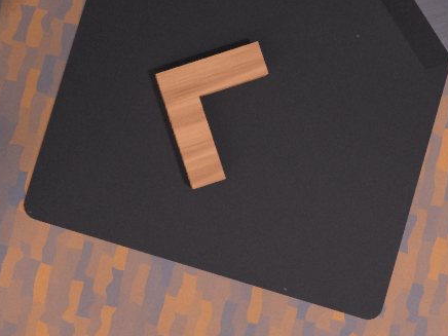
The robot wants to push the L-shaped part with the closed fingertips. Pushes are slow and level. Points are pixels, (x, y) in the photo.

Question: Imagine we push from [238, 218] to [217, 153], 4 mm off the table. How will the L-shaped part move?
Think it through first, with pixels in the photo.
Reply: In the photo, it goes mostly up.
The center of mass is at [204, 105].
The push's line passes through the center of mass.
Pushing up, through the center of mass, slides it with almost no turn.
Answer: It slides along with almost no turn.
